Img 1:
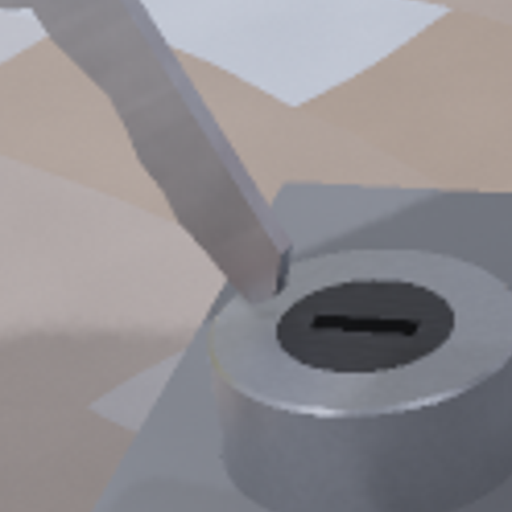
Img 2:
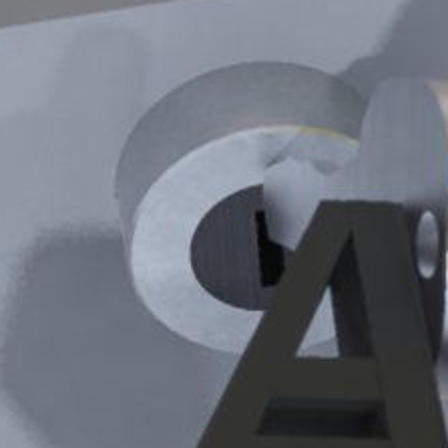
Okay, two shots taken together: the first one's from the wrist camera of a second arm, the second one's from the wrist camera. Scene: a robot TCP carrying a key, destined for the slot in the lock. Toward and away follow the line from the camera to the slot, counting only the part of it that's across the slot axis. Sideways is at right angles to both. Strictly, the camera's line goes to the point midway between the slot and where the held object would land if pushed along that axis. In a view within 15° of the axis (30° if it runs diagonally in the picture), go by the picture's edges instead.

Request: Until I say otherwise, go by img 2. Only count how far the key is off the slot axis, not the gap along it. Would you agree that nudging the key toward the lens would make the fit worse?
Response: Yes
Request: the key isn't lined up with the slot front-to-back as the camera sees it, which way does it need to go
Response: back, away from the camera
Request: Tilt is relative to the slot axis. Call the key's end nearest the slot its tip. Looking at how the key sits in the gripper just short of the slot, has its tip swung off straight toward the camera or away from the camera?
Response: Its tip has swung 29° away from the camera.
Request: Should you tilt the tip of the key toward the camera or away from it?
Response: toward
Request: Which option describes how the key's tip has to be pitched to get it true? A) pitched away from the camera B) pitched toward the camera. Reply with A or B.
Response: B
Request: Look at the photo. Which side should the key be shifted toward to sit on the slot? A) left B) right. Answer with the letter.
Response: A
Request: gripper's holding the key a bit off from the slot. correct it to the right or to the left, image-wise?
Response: to the left
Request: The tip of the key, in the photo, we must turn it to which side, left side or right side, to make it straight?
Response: right
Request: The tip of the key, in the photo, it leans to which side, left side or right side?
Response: left
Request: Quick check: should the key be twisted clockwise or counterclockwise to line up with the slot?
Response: counterclockwise
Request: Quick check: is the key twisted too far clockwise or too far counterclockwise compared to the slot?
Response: clockwise
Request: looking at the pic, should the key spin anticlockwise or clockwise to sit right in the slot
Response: anticlockwise
